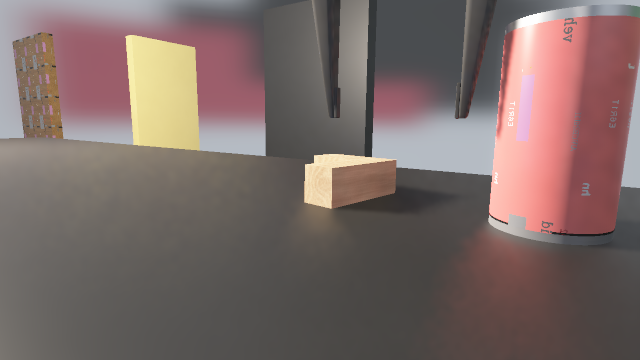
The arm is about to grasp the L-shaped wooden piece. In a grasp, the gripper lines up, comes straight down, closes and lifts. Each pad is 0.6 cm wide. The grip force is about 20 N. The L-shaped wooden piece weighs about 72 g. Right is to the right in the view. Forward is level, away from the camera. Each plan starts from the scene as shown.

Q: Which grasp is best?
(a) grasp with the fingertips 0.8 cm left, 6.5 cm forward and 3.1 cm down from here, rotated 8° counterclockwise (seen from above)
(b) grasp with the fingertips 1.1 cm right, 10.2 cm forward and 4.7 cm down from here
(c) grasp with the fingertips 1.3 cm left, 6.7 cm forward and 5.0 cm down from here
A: (c)

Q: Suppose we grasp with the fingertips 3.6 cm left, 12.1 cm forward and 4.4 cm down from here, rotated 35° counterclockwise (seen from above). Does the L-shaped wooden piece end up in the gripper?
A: No

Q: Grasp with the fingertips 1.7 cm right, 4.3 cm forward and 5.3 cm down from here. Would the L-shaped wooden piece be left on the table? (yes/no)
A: yes
